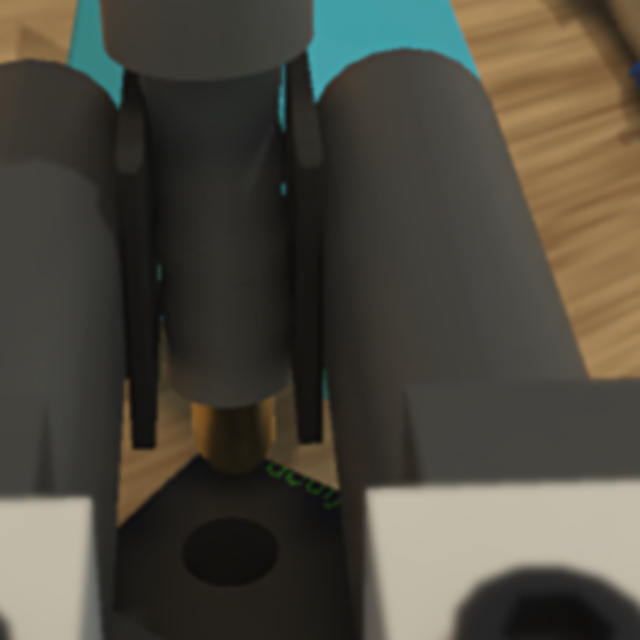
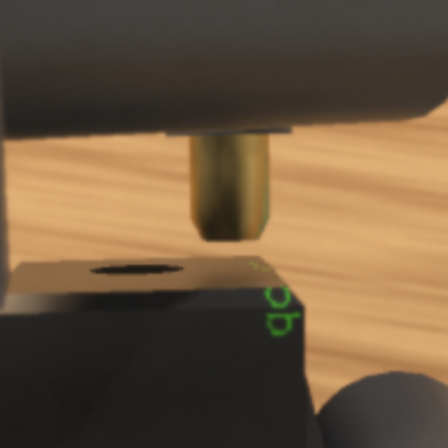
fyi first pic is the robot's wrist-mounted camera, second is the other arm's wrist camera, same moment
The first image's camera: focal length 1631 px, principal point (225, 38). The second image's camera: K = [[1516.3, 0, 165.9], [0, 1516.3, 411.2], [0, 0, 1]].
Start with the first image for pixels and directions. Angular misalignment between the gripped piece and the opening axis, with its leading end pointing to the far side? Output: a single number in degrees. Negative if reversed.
-1.0
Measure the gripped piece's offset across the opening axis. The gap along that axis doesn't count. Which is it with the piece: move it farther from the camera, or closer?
Move it closer to the camera, 7 mm.
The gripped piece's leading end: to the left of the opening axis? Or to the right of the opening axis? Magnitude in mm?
Right, 1 mm
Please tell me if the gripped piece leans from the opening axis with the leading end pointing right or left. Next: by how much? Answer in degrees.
Right, 1.1°
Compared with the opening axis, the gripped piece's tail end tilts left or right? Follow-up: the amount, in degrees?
Left, 1.1°
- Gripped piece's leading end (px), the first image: (235, 454)
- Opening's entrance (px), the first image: (230, 551)
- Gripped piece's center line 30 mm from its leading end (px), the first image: (207, 19)
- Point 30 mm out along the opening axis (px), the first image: (210, 104)
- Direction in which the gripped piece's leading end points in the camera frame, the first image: [0.05, 0.91, 0.40]
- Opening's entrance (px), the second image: (137, 269)
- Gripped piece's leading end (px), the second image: (230, 240)
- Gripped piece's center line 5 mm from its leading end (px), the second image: (229, 161)
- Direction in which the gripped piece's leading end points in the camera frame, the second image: [0.02, 0.99, 0.17]
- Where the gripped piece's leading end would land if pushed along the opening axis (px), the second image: (231, 260)
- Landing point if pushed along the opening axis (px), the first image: (236, 471)
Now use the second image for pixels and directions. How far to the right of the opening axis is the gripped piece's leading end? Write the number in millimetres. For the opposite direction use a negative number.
6
